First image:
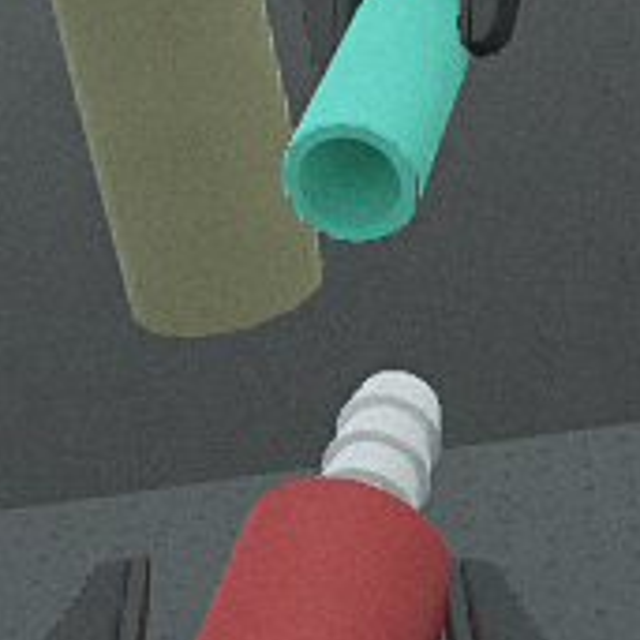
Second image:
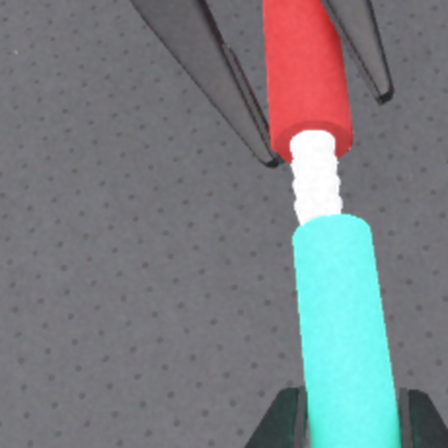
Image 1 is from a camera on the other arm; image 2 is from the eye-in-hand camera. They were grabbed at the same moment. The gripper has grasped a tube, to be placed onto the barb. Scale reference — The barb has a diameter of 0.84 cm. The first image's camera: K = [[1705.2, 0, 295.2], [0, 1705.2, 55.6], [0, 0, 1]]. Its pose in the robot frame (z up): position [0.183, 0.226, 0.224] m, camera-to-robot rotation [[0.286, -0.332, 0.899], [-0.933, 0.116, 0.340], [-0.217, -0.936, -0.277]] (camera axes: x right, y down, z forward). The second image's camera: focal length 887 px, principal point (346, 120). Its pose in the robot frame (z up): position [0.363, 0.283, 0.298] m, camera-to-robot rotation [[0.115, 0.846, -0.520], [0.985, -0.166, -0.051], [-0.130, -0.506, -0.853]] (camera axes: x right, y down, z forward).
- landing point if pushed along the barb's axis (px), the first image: (316, 256)
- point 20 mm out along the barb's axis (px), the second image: (330, 332)

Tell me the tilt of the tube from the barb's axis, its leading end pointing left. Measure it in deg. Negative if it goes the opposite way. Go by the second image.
+1
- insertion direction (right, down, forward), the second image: [-0.10, -0.78, 0.62]
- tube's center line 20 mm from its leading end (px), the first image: (396, 74)
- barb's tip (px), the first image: (399, 405)
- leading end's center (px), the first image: (349, 183)

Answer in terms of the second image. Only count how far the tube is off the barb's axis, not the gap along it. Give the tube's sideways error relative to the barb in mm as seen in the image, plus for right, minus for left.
+1.7 mm

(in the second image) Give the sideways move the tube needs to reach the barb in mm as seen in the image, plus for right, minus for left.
-1.7 mm
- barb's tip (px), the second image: (320, 224)
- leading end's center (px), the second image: (331, 234)
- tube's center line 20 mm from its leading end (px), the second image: (346, 358)
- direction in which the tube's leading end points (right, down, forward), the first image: [-0.25, 0.44, -0.86]
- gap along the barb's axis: 11.1 mm
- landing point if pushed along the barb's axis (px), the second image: (325, 174)
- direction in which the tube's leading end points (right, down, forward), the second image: [-0.11, -0.78, 0.62]

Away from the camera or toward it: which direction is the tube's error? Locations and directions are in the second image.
Toward the camera.

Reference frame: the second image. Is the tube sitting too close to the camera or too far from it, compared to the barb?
Too close
